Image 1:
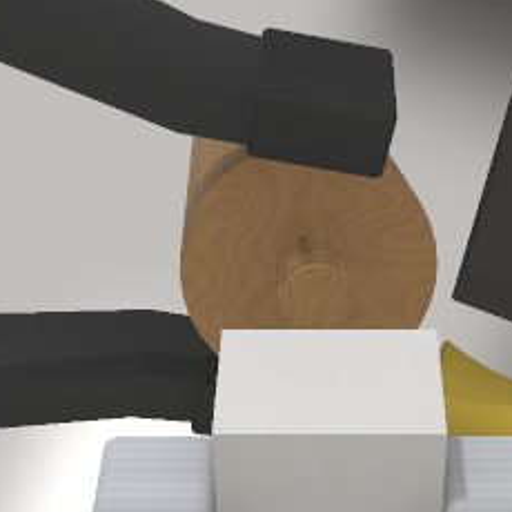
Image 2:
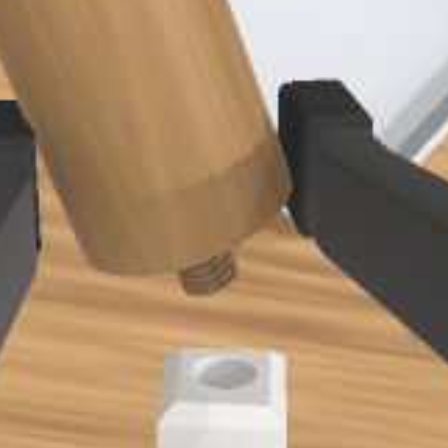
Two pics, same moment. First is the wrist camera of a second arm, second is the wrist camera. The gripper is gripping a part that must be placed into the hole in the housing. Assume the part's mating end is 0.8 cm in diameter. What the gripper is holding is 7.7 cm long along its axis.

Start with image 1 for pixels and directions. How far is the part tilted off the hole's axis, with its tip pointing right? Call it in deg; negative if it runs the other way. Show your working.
Tip at (316, 300)
50 mm back along its center line: (289, 185)
If it were straight, that would be at (319, 70)
The difference has a component of 30.8 px left
At about 7.45 px/mm, that's 30.8 / 7.45 = 4.1 mm
Its tail end leans asin(4.1 / 50) = 5° that way, so its tip points right
Final answer: 5
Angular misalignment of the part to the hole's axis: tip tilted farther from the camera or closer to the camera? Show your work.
Tip at (316, 300)
50 mm back along its center line: (289, 185)
If it were straight, that would be at (319, 70)
The difference has a component of 103.5 px farther from the camera
At about 6.46 px/mm, that's 103.5 / 6.46 = 16.0 mm
Its tail end leans asin(16.0 / 50) = 19° that way, so its tip points closer to the camera
Final answer: Closer
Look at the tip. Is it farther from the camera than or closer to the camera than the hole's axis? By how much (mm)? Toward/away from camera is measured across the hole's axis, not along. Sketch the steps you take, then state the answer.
Image 1: tip at (316, 300), hole at (339, 385)
Image 2: tip at (211, 280), hole at (224, 371)
Let g be the gap along the axis, d the offset away from image 1's camera, and s the offset to the right in image 1
s ≈ -2.2 mm
In image 1 it looks 8.7 mm out along the axis: 0.65 g - 0.76 d - 0.01 s = 8.7
In image 2 it looks 12.1 mm out along the axis: 0.85 g + 0.01 d + 0.53 s = 12.1
Solving: g = 15.6 mm, d = 1.9 mm
Final answer: Farther, 1.9 mm
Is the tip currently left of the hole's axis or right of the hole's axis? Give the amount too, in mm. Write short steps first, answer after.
Tip at (316, 300), hole at (339, 385)
Gap along the axis ≈ 15.5 mm
Pushed straight in, it lands at (315, 400)
Its miss has a component of 23.6 px left
Scale that way ≈ 10.61 px/mm
Offset = 23.6 / 10.61 = 2.2 mm
Final answer: Left, 2.2 mm
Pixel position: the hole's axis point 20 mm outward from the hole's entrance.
(338, 260)
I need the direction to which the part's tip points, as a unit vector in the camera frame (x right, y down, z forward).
[0.08, 0.30, -0.95]
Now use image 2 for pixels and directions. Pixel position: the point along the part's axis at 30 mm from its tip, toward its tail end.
(133, 84)
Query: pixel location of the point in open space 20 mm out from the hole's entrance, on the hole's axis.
(226, 244)
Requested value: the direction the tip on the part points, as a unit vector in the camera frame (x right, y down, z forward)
[0.39, 0.82, 0.43]
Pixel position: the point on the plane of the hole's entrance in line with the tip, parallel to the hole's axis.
(210, 379)
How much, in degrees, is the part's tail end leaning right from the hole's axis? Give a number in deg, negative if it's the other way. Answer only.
-19
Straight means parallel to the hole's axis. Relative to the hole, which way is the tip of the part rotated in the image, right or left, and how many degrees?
Right, 19 degrees
